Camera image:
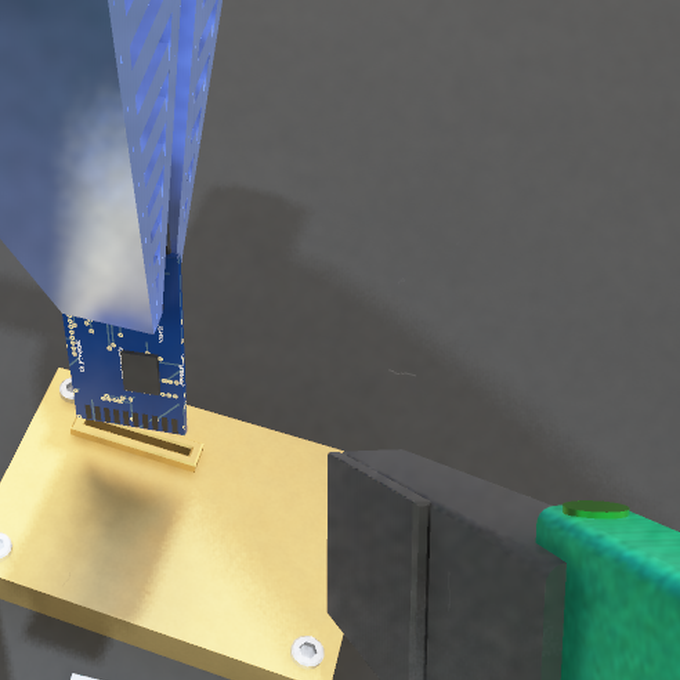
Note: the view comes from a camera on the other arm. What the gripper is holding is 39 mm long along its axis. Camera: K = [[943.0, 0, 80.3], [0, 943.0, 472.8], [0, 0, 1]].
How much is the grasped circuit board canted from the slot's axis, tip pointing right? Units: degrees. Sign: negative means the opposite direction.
7.2
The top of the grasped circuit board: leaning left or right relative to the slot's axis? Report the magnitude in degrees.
7.2 deg left
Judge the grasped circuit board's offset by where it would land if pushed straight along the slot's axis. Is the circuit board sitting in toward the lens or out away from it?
in
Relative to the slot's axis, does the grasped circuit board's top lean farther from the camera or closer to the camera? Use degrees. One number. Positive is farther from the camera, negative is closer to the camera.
13.6
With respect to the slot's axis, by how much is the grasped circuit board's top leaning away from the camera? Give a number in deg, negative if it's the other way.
13.6
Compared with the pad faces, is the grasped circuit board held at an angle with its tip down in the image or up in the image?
Down
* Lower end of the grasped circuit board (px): [131, 424]
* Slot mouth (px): [136, 435]
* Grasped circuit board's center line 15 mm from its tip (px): [125, 363]
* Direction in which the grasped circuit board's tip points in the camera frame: [0.11, 0.73, 0.67]
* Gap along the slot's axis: 8.3 mm
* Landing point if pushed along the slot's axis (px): [129, 448]
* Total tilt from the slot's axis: 15.4 deg
